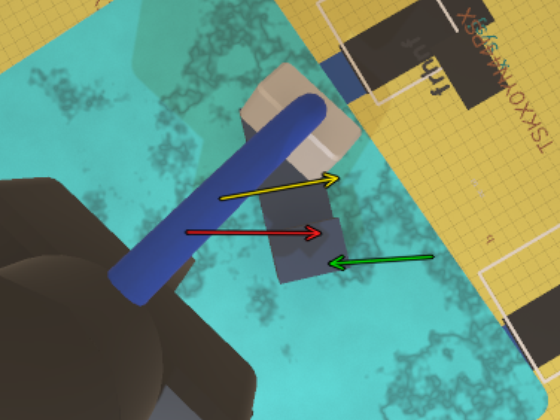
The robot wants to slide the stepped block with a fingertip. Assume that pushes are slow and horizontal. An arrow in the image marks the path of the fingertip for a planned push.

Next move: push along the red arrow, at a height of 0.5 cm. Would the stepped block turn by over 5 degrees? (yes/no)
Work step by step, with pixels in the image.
The push goes from (187, 232) to (319, 233).
In the image, it goes mostly right.
The center of mass is at (295, 205).
The push's line passes below the center of mass.
Pushing right, below the center of mass, turns it counterclockwise.
Answer: yes
